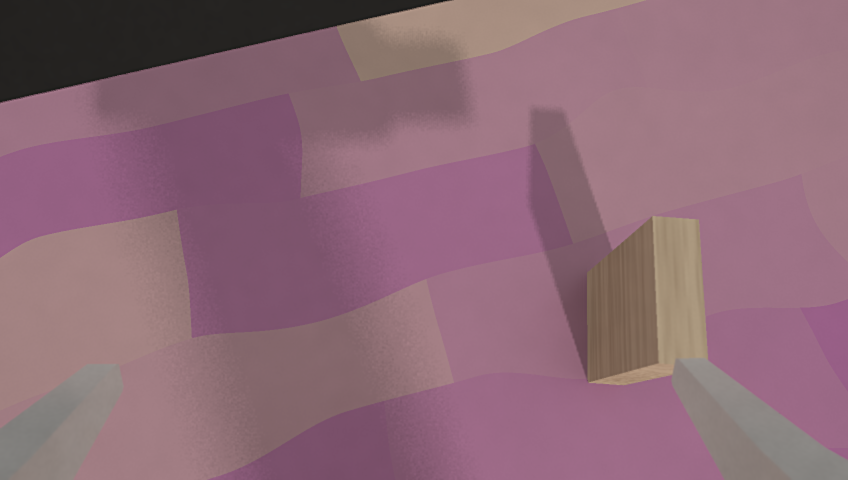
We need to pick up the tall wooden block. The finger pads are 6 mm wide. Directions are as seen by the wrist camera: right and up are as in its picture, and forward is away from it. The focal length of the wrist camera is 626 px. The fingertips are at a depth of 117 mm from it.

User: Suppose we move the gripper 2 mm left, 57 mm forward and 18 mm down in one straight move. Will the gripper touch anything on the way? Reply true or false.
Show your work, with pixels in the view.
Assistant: Path of the gripper's tip: [401, 372] to [401, 392]
Height above the table: 109 mm to 49 mm
Nothing is in the way.
Answer: false
